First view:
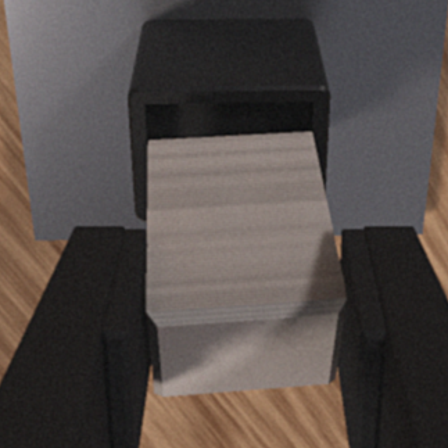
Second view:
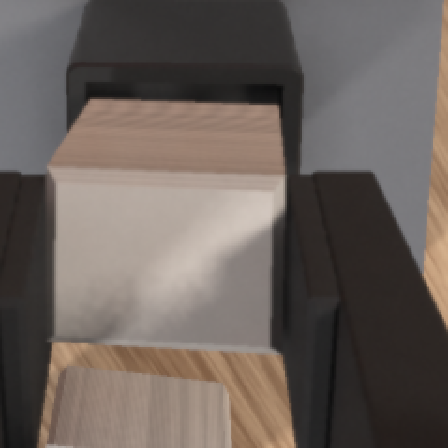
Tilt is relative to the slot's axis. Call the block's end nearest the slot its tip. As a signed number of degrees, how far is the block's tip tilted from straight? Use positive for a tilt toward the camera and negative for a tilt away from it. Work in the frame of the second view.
-12°
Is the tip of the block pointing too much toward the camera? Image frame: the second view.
No
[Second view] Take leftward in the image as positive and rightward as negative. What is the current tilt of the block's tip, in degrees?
-4°
